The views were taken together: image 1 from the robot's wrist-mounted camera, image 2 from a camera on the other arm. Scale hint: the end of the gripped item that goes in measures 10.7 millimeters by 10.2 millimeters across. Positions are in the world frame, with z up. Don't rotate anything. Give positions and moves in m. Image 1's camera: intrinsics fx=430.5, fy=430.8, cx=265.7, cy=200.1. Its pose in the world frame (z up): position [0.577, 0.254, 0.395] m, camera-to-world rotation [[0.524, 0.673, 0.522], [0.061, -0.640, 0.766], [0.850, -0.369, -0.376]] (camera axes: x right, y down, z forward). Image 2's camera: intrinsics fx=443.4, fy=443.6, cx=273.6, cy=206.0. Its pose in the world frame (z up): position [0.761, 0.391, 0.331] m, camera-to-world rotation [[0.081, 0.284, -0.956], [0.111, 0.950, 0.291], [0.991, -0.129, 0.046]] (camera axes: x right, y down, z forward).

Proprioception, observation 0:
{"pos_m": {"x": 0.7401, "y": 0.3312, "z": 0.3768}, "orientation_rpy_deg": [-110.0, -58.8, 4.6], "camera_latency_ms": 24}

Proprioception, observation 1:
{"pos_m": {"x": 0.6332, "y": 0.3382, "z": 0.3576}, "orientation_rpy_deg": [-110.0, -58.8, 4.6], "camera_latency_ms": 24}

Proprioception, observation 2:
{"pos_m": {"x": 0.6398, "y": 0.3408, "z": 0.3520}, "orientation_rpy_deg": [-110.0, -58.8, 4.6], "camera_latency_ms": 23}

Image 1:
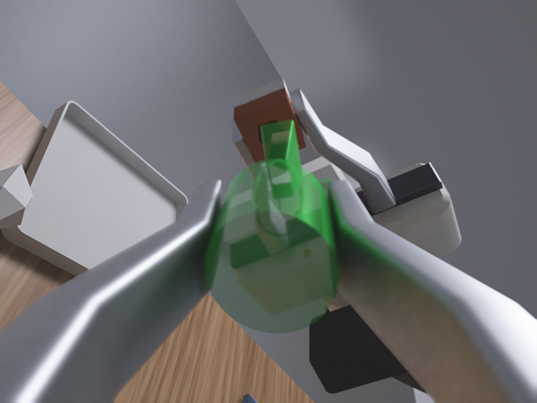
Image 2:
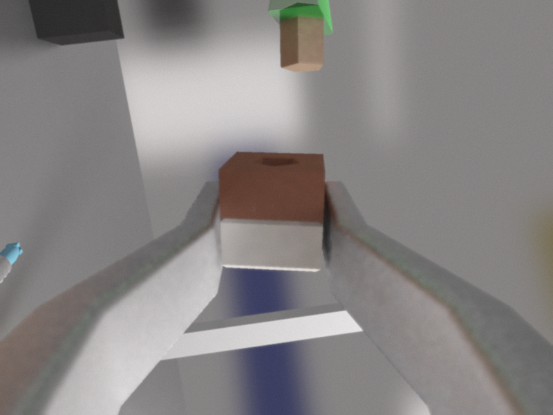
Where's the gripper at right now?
{"x": 0.6398, "y": 0.3408, "z": 0.3520}
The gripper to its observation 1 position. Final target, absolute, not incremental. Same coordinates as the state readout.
{"x": 0.6332, "y": 0.3382, "z": 0.3576}
